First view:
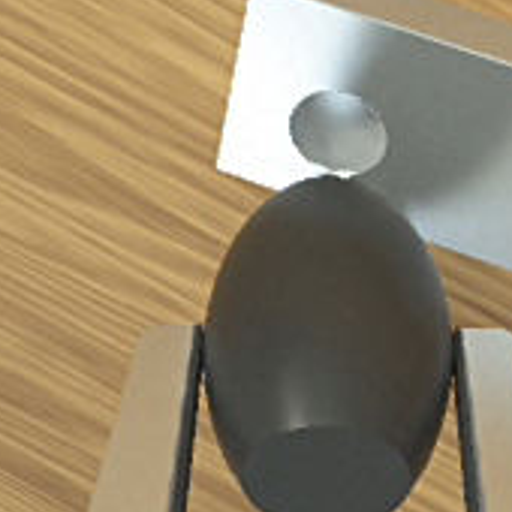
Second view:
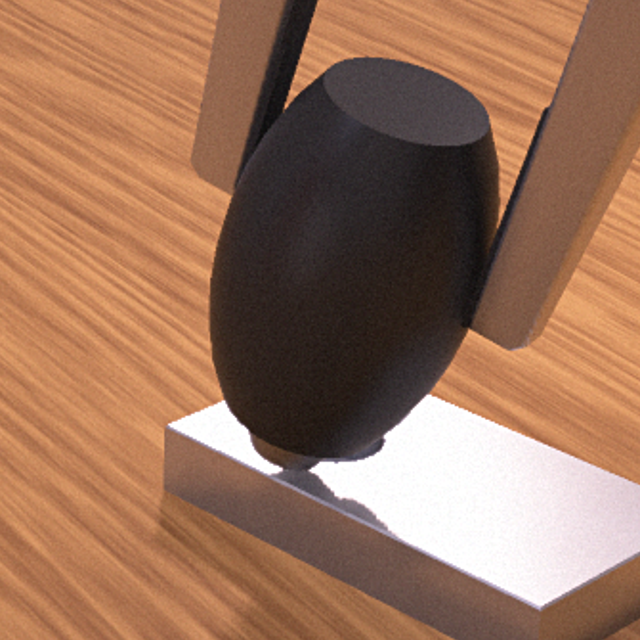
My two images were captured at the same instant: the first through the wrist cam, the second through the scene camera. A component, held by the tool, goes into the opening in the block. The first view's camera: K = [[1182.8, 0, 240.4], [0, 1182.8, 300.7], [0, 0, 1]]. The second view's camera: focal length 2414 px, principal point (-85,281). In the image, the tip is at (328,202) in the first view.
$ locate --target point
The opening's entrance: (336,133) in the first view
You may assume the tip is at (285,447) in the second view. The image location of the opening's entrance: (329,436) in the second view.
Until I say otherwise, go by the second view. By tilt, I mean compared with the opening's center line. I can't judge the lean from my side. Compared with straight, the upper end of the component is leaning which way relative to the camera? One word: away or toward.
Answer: toward

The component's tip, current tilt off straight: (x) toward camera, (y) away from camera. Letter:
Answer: y

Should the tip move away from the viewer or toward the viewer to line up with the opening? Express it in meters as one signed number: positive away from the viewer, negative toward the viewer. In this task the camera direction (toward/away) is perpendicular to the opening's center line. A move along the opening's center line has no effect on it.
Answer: 0.0087

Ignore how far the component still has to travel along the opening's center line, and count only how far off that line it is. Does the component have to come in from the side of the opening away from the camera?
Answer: No

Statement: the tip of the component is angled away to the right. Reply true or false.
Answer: false

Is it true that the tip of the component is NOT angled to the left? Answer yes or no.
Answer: no

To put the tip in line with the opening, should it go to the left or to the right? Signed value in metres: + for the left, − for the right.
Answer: -0.0052
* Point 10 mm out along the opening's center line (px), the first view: (316,176)
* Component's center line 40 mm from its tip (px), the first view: (326,416)
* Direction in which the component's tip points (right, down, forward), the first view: [0.06, -0.69, 0.72]
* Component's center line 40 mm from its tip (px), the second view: (381,172)
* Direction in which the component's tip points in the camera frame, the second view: [-0.19, 0.82, 0.55]
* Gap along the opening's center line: 0.0026 m
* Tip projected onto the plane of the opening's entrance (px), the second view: (284,466)
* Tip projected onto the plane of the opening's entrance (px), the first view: (333,191)
